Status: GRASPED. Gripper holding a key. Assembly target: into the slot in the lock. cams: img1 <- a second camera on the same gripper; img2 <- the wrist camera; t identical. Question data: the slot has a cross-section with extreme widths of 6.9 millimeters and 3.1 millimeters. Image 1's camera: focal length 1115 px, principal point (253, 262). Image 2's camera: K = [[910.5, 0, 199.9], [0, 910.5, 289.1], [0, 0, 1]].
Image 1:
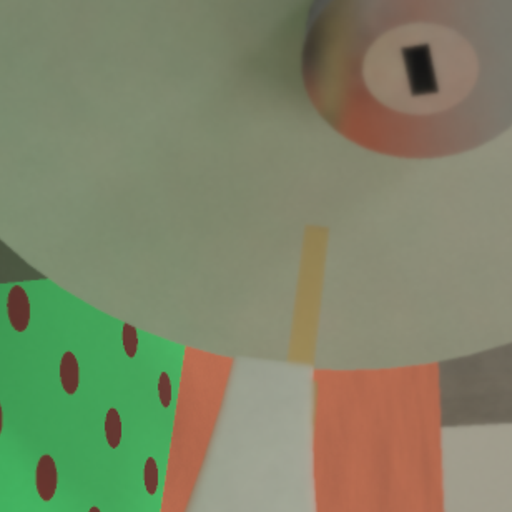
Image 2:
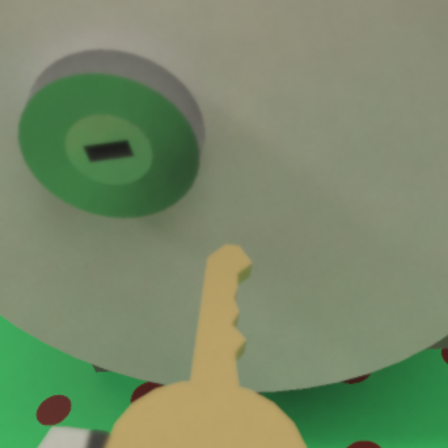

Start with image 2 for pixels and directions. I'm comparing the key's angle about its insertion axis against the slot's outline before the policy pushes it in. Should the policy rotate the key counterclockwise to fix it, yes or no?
Yes.
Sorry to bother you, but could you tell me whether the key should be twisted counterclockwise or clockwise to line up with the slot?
Counterclockwise
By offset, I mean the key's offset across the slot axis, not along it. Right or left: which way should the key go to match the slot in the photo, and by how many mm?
Left, 20.1 mm
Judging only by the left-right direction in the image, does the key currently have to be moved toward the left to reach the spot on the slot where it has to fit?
Yes
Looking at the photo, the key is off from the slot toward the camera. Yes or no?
No
